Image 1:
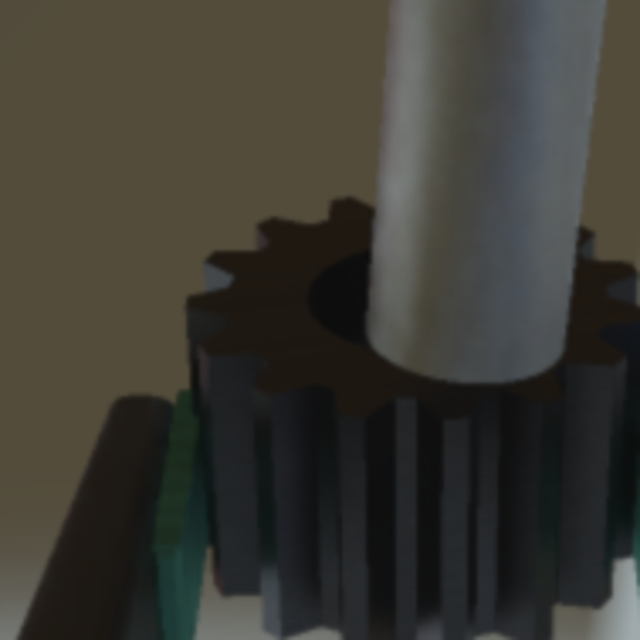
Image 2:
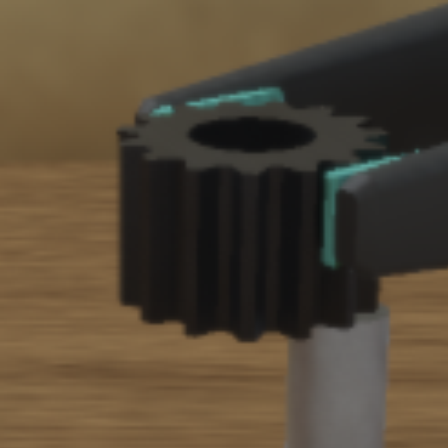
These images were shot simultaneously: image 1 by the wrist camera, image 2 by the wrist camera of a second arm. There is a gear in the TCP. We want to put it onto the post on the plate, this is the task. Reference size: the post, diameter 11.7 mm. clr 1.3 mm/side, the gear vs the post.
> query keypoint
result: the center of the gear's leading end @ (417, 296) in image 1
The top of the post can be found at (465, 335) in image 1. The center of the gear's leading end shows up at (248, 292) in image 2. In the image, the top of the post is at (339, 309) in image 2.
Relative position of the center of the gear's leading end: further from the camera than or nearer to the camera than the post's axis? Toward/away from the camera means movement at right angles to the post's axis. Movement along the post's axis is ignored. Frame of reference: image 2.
nearer
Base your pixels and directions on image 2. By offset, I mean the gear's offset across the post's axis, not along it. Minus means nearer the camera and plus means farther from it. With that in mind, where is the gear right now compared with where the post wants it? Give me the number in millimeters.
-5.5 mm
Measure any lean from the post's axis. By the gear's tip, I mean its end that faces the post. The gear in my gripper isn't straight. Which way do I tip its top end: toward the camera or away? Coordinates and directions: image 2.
Away from the camera.
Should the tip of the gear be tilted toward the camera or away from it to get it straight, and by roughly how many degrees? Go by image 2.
Toward the camera, 6°
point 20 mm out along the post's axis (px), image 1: (438, 615)
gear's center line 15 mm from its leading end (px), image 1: (417, 488)
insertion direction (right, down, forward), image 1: [0.08, -0.87, -0.49]
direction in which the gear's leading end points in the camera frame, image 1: [0.00, -0.84, -0.54]
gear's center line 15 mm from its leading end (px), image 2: (251, 165)
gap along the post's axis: 3.2 mm
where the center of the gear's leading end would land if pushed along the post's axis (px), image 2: (247, 319)
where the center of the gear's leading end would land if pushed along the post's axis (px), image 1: (421, 251)
